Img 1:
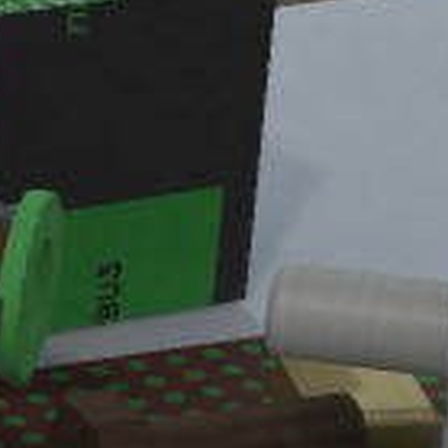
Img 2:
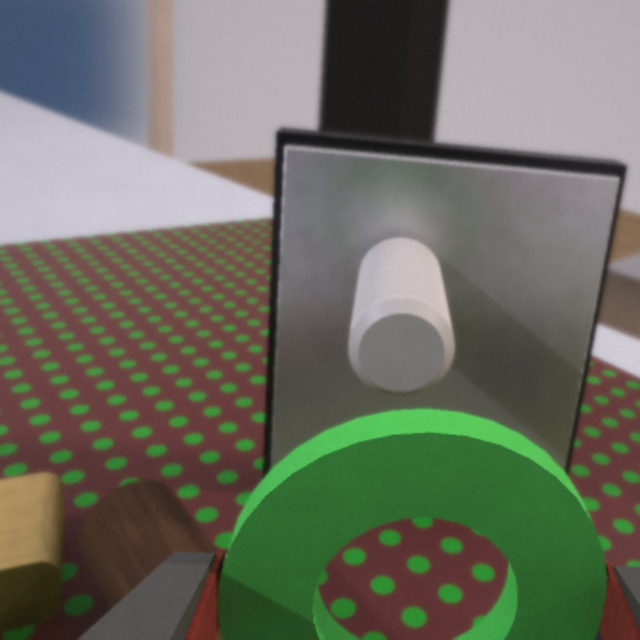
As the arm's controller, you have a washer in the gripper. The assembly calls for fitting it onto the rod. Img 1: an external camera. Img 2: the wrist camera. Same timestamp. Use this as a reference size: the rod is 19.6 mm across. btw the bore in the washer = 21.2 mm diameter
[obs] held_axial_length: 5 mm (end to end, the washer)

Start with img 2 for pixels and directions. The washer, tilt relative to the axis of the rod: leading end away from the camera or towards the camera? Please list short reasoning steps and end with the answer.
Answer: If it were straight, the washer would be seen about 43° from end-on
It's seen about 41° from end-on
Its rear end leans 43 - 41 = 2° towards the camera, so its leading end points away from the camera
Answer: Away
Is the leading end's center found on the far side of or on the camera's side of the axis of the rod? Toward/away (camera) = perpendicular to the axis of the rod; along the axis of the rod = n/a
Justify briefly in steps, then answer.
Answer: Img 2: leading end at (413, 571), rod at (401, 353)
Img 1: leading end at (39, 288), rod at (272, 307)
Let g be the gap along the axis, d the offset away from img 2's camera, and s the offset to the right in img 2
s ≈ 0.7 mm
In img 2 it looks 23.8 mm out along the axis: 0.44 g + 0.9 d - 0.01 s = 23.8
In img 1 it looks 49.4 mm out along the axis: 0.99 g - 0.04 d + 0.15 s = 49.4
Solving: g = 49.9 mm, d = 2.1 mm
Answer: Far side
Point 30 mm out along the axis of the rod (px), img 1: (132, 289)
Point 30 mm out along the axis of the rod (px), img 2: (403, 450)
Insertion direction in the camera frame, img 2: [-0.04, -0.29, 0.96]
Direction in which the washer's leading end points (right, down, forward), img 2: [-0.08, -0.27, 0.96]
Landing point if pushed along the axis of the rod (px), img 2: (406, 363)
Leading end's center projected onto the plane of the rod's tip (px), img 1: (270, 318)
